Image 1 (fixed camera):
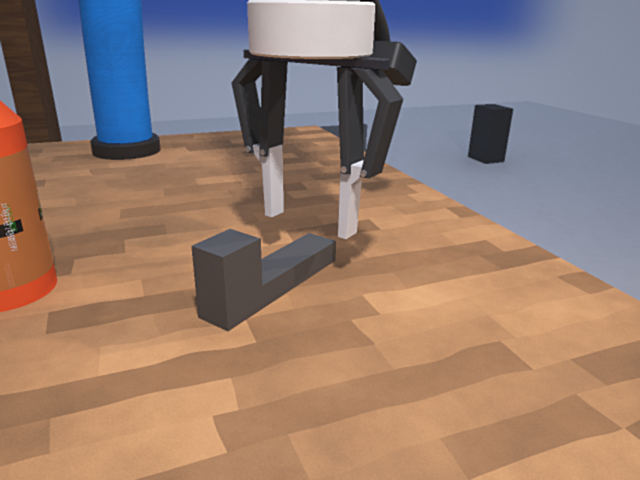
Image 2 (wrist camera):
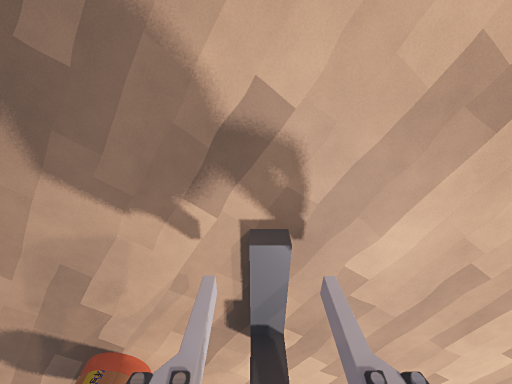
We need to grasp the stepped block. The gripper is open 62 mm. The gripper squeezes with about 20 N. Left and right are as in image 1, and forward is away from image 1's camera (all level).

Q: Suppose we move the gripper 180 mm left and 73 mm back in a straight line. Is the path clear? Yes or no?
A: No
